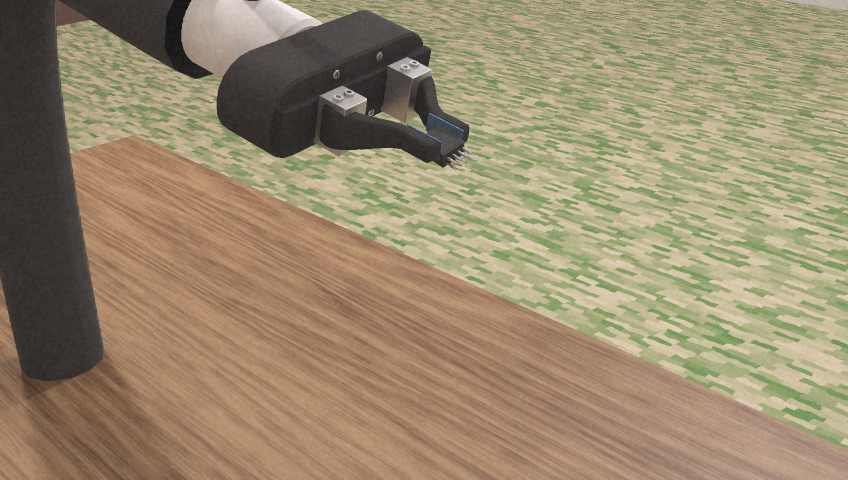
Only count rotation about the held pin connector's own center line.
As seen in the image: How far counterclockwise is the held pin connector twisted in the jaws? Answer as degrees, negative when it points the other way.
+14

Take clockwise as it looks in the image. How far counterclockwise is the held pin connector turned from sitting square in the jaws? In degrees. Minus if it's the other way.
+14

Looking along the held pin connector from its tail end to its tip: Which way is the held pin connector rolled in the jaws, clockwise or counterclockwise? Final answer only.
clockwise

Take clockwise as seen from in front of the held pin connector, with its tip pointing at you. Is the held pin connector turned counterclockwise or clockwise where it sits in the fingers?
counterclockwise
